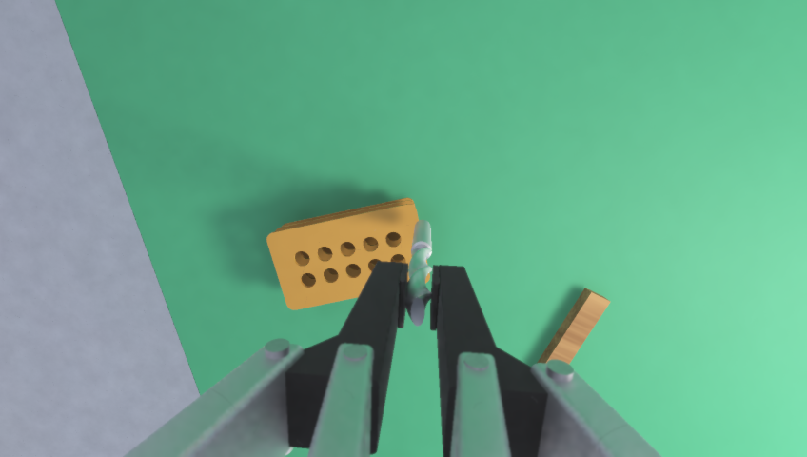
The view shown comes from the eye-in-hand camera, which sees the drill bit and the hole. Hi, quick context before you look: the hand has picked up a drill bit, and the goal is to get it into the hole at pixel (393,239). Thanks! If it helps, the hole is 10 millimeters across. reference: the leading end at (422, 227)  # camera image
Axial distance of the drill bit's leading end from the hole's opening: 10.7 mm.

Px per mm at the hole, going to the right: 1.6
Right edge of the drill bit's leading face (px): (429, 227)
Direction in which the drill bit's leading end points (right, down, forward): [0.07, -0.24, 0.97]
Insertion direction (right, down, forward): [-0.02, -0.23, 0.97]
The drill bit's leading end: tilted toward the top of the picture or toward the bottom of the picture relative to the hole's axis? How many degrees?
Up, 1°
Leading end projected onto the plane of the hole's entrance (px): (421, 223)
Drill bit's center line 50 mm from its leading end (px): (421, 253)
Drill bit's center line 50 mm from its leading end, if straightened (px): (430, 251)
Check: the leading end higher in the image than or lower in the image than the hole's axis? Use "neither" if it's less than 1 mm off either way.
Higher
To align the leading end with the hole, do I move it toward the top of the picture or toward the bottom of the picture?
Down
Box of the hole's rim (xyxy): [385, 232, 401, 247]
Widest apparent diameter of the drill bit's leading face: 13 px
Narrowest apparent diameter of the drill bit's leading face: 12 px
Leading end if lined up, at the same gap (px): (393, 244)
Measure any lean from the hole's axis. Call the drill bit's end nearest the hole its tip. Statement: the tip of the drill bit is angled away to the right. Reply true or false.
true
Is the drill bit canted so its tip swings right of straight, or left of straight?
Right
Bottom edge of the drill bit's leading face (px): (422, 233)
